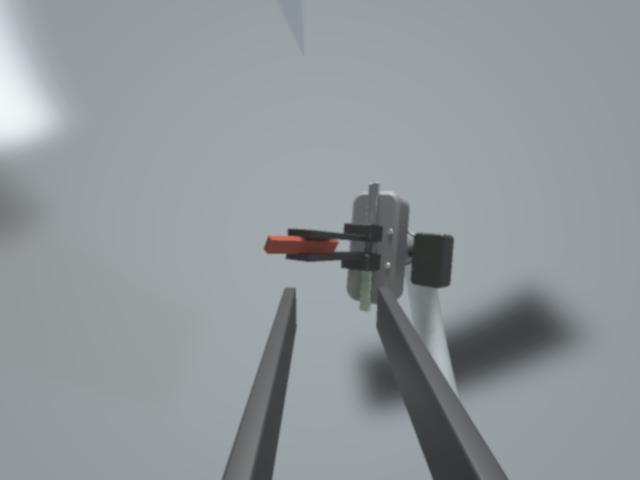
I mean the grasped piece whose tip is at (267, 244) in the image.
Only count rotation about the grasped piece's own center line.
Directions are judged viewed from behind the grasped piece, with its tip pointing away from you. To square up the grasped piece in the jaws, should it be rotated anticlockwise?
no
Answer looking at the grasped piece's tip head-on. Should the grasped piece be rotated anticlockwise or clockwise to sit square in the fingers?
anticlockwise
